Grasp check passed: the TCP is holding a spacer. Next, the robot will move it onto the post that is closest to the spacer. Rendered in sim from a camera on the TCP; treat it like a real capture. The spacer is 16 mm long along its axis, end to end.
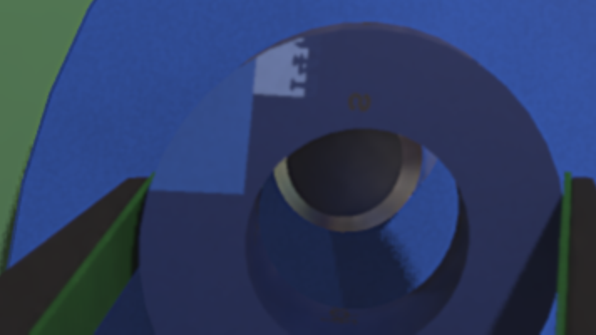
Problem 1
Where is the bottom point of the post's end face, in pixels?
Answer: (343, 217)
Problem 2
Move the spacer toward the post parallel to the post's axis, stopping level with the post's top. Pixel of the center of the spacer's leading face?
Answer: (381, 186)
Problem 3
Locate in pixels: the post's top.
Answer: (344, 157)
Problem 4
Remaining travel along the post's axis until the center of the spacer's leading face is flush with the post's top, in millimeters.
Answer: Can't tell exactly from nearly end-on: probably 11 to 27 mm. A side view would help.
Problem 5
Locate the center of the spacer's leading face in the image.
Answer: (359, 208)
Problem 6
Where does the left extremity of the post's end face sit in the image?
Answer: (285, 157)
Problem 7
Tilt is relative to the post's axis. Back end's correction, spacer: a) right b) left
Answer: b
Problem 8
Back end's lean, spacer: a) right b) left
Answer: a
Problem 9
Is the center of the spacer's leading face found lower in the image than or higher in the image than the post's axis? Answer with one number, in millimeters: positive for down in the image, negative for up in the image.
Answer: 3.3
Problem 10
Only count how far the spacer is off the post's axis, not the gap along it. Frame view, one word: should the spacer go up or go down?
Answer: up
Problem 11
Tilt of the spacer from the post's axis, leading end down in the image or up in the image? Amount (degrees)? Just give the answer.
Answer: 0 degrees
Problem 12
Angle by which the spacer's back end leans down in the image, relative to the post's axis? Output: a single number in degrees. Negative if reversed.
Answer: 0
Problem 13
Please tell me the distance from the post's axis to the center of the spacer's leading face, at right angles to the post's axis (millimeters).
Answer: 5.5
